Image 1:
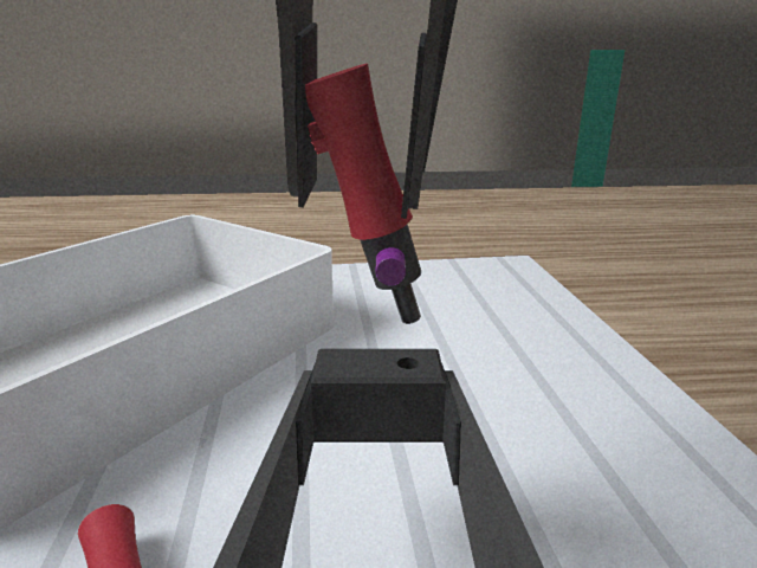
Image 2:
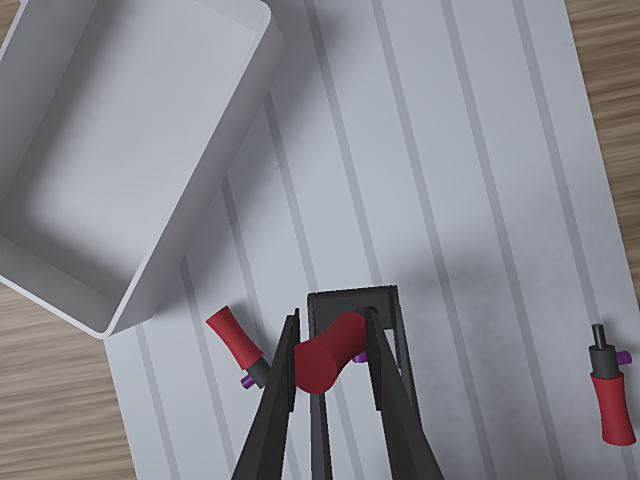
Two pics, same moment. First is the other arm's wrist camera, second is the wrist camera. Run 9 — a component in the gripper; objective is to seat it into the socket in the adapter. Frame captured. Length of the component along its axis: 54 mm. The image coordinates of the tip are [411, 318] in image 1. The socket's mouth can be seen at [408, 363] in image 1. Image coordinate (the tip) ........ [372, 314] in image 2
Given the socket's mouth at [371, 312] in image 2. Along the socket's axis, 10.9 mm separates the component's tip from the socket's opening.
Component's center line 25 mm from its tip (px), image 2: [349, 334]
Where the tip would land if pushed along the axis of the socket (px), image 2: [372, 309]
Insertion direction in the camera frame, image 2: [0.11, -0.01, 0.99]
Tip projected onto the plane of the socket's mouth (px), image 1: [410, 360]
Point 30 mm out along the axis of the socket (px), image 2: [371, 329]
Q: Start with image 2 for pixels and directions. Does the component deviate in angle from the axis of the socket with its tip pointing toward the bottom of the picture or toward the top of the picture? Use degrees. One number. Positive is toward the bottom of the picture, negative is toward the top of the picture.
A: -5
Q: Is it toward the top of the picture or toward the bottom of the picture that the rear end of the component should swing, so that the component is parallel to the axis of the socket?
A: Up
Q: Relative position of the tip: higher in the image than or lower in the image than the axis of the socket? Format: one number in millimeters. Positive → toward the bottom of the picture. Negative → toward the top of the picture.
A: -1
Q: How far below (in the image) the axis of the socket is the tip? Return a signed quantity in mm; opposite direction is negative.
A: -1
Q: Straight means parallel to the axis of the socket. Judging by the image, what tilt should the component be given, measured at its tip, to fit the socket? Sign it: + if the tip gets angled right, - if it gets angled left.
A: -17°
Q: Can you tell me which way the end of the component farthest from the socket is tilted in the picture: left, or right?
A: Left
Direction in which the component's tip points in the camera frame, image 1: [0.29, 0.87, 0.40]
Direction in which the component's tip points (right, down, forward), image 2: [0.39, -0.09, 0.92]
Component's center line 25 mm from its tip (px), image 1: [379, 217]
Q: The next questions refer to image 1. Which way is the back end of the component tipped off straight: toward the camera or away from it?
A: The back end is tipped toward the camera.
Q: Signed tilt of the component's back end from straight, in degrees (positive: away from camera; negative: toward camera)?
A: -4°
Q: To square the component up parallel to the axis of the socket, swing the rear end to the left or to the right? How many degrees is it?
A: Right, 17°
